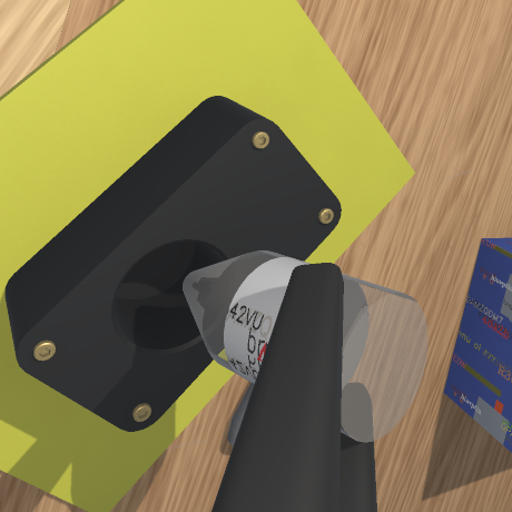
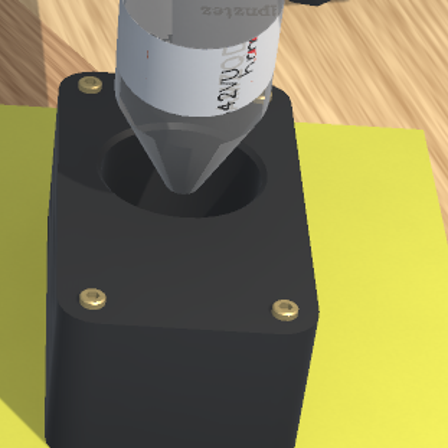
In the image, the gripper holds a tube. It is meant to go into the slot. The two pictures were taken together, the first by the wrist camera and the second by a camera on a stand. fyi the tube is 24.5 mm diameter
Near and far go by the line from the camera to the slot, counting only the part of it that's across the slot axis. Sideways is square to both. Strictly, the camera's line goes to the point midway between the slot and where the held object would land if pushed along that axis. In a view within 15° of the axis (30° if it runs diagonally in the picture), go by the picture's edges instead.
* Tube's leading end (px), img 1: [194, 283]
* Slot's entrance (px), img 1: [176, 297]
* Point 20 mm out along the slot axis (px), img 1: [206, 342]
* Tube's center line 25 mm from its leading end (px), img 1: [261, 312]
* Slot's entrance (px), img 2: [181, 168]
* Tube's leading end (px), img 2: [182, 179]
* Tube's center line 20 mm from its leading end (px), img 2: [191, 97]
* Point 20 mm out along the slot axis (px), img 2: [195, 64]
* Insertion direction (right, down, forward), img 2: [-0.05, 0.74, 0.67]
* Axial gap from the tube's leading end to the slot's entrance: 1.0 mm
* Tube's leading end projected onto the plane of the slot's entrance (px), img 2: [182, 185]
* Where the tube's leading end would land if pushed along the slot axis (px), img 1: [192, 281]

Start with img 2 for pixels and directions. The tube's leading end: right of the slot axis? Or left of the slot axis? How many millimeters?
0.4 mm right

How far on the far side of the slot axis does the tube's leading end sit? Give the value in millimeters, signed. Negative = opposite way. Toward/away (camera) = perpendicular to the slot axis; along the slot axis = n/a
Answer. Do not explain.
-4.9

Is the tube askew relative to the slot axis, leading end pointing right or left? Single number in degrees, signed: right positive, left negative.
1

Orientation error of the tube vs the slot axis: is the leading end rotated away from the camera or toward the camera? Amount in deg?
16° away

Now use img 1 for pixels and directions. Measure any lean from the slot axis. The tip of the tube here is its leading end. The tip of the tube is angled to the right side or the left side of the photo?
It is angled to the left side.

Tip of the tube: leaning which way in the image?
Left
